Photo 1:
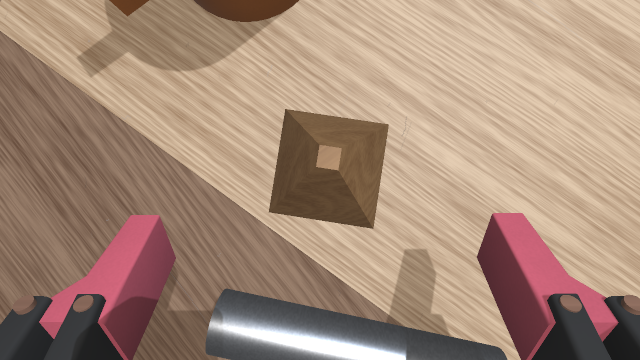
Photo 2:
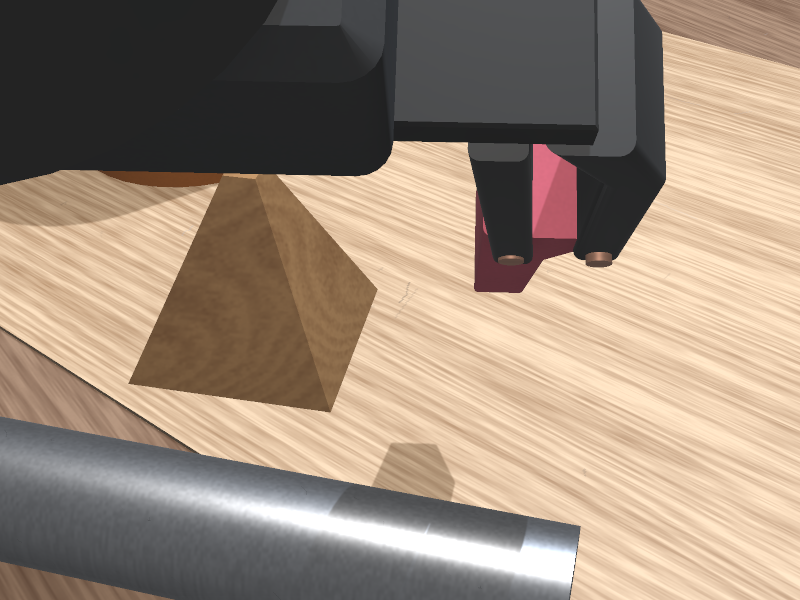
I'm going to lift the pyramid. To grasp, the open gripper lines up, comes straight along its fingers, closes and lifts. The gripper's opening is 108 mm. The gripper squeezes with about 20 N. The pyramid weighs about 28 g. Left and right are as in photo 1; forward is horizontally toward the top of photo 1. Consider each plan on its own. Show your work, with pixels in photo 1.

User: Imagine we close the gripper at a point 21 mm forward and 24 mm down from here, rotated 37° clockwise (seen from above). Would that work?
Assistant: Open fingertips: [220, 104] and [432, 259]
Their height above the table: 24 mm
Way in: clear.
The fingers overlap it by 15 mm from their tips.
They meet a corner or a slope.
That's too steep for friction to hold.
Answer: No

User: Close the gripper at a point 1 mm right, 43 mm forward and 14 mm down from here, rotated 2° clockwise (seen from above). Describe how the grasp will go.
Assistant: Open fingertips: [187, 119] and [468, 125]
Their height above the table: 34 mm
Way in: clear.
The fingers overlap it by 23 mm from their tips.
Width at the pads: 25 mm
Once gripped, the pads press on it about 25° from head-on.
Weight: about 28 g
Center of mass: [328, 165]
The pads can hold that.
Answer: It's held firmly, and lifts cleanly.

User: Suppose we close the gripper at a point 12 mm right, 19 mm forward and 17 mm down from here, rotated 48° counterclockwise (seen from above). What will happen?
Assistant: Open fingertips: [263, 286] and [446, 80]
Their height above the table: 31 mm
Way in: clear.
The fingers overlap it by 6 mm from their tips.
They meet a corner or a slope.
That's too steep for friction to hold.
Answer: It slips out as the fingers close.
